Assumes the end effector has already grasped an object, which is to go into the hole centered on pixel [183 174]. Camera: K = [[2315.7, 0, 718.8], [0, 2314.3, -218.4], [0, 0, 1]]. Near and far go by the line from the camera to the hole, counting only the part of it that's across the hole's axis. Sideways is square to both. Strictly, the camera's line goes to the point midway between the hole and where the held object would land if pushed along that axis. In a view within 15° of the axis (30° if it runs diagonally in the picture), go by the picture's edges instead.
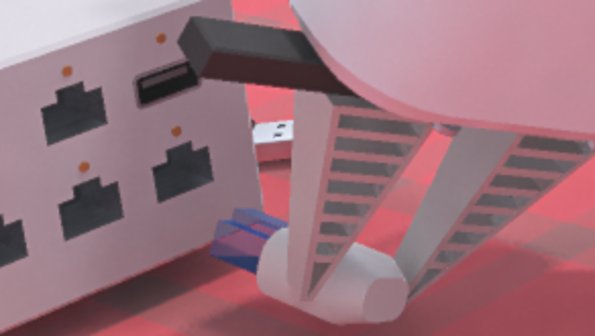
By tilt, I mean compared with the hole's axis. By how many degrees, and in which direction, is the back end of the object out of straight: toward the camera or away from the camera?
10.2°, away from the camera
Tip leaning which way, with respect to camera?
Toward the camera.
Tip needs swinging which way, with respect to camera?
Away from the camera.
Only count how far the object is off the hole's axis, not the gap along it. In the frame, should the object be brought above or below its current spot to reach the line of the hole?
Above
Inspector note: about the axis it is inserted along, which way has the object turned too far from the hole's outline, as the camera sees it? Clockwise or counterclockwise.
clockwise
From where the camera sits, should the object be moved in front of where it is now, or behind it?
in front
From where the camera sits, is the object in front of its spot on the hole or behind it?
behind
